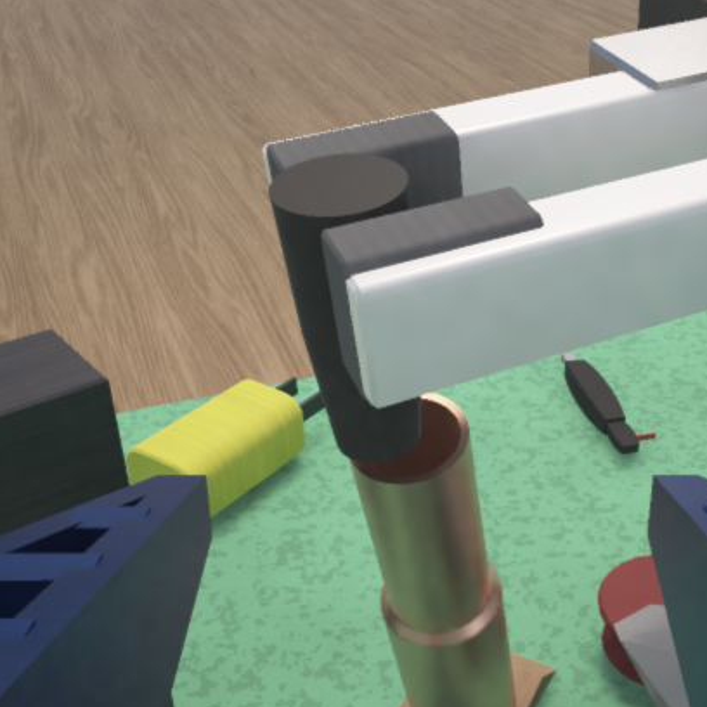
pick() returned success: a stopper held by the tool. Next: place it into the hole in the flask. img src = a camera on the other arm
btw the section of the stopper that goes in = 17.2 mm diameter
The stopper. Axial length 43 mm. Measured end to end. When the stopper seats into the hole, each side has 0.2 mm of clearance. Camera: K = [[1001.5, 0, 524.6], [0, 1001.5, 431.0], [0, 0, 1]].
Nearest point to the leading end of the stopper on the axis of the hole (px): (403, 417)

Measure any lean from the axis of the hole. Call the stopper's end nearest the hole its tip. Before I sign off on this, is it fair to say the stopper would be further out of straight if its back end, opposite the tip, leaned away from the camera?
Yes

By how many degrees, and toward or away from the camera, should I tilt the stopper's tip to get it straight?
7 degrees, away from the camera.
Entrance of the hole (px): (407, 436)
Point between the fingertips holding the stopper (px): (312, 267)
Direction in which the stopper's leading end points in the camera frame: [0.03, 0.77, 0.64]
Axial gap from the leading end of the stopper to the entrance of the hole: 5 mm
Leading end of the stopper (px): (378, 435)

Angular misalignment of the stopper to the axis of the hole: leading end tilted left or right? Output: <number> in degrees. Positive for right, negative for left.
-3

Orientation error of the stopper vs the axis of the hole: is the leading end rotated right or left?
Left
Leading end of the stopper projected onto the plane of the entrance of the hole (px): (383, 453)

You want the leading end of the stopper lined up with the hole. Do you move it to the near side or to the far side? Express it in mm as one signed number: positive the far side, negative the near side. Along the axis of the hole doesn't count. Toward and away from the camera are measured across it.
3
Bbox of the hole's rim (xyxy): [354, 397, 460, 477]
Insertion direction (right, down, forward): [0.05, 0.67, 0.74]
